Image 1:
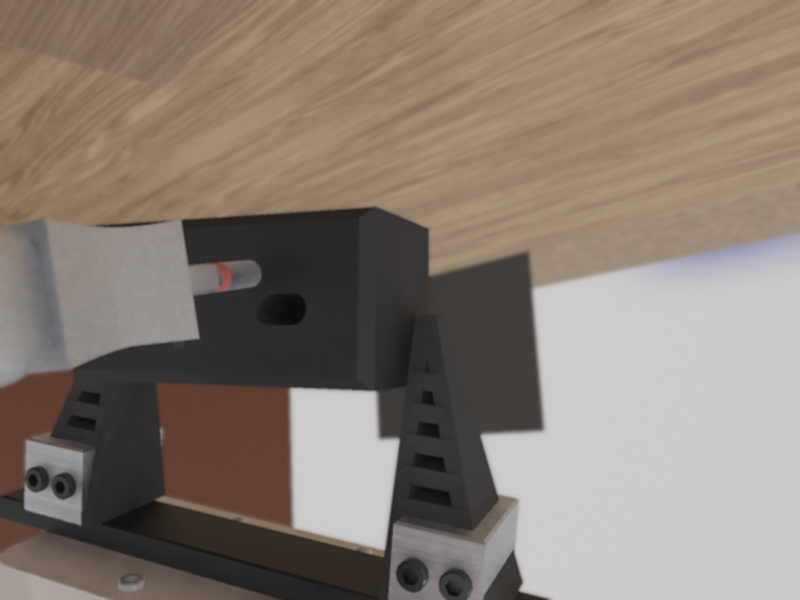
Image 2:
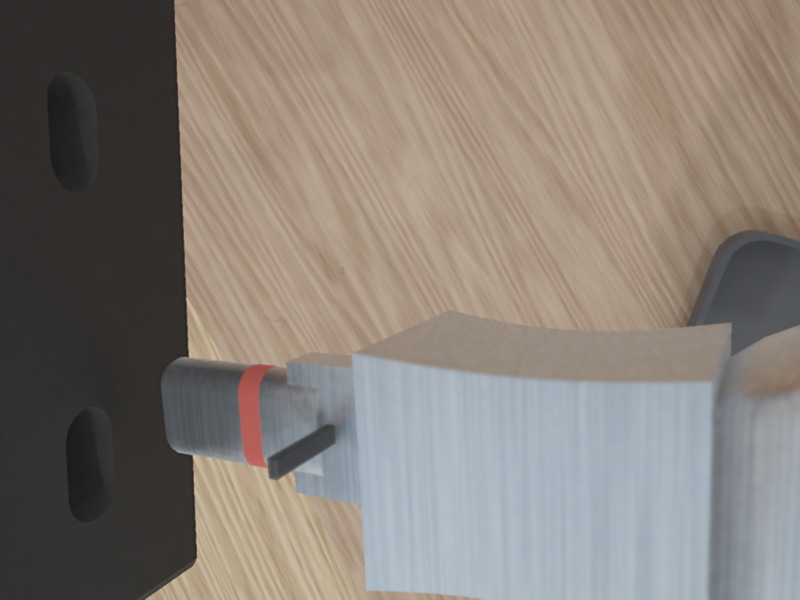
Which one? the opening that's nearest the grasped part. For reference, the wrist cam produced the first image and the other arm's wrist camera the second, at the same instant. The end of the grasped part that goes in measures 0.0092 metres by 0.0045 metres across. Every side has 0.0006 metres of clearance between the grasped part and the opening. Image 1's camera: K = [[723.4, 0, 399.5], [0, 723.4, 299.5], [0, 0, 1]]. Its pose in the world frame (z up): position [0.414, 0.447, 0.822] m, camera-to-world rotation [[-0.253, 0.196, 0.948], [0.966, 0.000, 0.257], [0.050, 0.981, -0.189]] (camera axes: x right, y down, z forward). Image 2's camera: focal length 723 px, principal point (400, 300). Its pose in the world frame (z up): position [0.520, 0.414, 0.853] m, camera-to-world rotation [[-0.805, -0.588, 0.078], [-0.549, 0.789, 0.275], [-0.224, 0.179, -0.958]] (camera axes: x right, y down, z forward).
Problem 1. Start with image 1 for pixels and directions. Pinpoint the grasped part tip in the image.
(239, 275)

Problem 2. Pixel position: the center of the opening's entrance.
(280, 308)

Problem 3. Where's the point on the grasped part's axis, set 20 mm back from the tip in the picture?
(161, 284)

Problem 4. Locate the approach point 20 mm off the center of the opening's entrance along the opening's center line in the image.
(208, 303)

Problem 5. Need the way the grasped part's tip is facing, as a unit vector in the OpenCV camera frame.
[0.36, -0.10, 0.93]

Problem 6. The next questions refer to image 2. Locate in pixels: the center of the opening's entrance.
(91, 464)

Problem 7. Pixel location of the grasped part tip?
(180, 404)

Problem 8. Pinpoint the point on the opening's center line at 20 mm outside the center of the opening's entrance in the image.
(288, 483)

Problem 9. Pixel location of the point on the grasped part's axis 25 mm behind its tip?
(416, 437)

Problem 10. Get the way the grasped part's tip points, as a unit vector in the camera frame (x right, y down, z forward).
[-0.89, -0.03, 0.46]

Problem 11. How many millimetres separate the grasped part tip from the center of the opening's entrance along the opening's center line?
5.8 mm

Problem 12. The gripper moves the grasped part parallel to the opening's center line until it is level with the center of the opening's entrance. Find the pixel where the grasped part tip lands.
(130, 401)

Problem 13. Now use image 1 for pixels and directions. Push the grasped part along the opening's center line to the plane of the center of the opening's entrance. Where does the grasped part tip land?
(258, 277)

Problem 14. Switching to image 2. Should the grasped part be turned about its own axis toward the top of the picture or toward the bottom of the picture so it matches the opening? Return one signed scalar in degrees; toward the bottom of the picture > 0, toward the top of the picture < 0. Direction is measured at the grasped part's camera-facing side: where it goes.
-6

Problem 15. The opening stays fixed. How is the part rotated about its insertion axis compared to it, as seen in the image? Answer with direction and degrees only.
counterclockwise 6 degrees

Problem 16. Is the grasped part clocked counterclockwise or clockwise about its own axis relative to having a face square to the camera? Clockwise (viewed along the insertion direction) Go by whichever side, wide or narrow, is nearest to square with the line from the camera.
counterclockwise

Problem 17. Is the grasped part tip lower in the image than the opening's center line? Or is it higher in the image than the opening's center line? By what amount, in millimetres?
6.0 mm higher

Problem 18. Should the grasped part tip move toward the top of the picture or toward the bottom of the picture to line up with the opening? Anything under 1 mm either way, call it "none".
down

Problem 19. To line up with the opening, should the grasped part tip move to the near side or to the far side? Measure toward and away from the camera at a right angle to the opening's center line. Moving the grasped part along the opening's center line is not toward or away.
near side

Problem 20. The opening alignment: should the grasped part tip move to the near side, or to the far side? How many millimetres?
4.0 mm to the near side

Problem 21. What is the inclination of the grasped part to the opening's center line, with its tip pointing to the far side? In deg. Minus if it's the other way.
8

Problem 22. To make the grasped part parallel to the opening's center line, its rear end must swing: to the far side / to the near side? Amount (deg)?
8° to the far side

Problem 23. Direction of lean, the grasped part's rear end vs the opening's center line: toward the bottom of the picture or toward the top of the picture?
down

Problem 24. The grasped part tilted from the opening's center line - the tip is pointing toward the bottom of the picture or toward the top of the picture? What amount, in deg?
4° up

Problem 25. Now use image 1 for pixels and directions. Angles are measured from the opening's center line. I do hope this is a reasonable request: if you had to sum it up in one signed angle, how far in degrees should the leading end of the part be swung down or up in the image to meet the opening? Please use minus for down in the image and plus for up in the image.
-8°

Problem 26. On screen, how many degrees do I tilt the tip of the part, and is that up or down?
8°, down

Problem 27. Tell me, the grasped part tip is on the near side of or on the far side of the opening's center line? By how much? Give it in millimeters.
5.2 mm to the far side
